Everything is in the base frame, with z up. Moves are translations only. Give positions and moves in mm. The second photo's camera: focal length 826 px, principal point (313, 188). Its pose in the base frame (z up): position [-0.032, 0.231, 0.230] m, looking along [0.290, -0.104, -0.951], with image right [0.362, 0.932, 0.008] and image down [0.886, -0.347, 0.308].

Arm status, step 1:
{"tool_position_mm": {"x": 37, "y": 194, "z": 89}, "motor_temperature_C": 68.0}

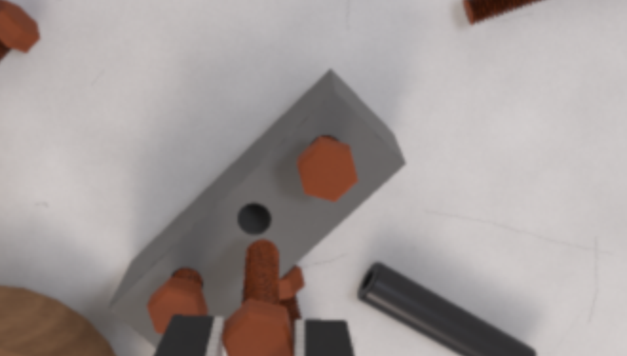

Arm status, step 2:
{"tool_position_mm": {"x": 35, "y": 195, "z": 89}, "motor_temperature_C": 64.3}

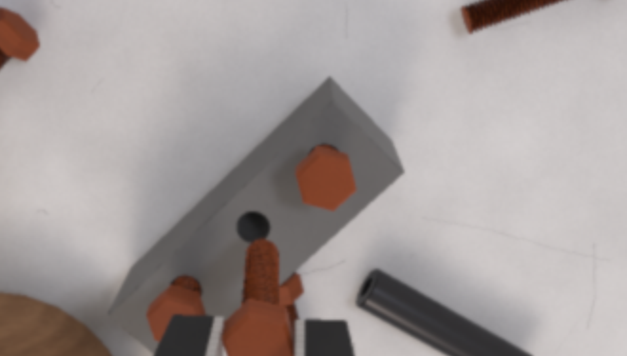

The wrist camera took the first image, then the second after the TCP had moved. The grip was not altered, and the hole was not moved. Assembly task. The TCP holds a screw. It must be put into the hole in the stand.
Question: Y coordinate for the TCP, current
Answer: 195
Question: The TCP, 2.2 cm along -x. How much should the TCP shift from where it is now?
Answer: {"x": -22, "y": 0, "z": 0}
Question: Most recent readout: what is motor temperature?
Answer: 64.3 C
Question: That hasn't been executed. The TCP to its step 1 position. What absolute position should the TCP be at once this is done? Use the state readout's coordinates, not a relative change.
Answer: {"x": 37, "y": 194, "z": 89}
